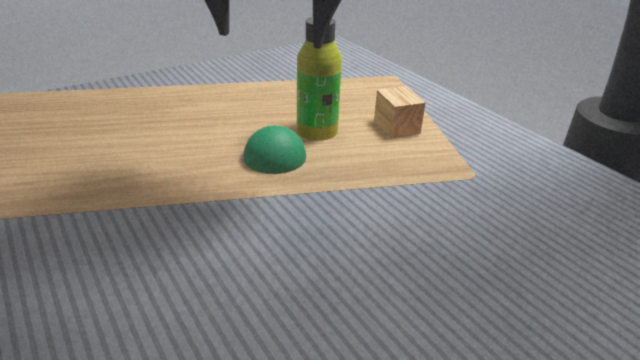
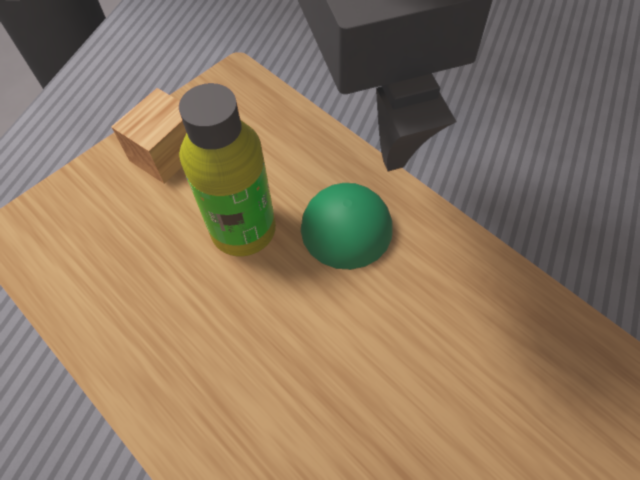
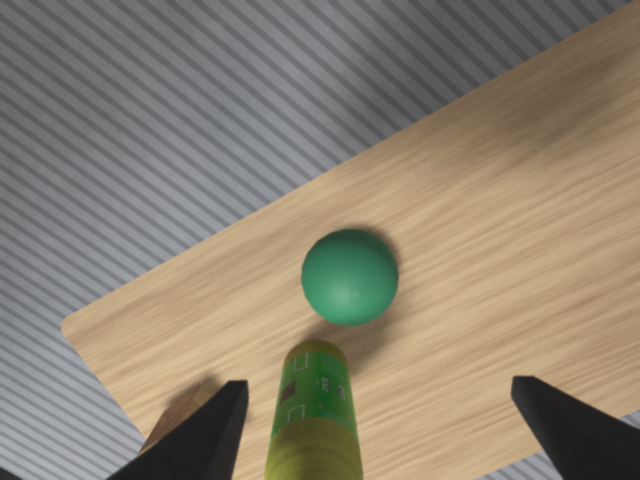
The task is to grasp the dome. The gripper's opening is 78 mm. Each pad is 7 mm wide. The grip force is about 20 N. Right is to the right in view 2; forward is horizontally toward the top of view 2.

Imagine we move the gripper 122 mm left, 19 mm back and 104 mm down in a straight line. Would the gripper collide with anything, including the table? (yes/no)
yes
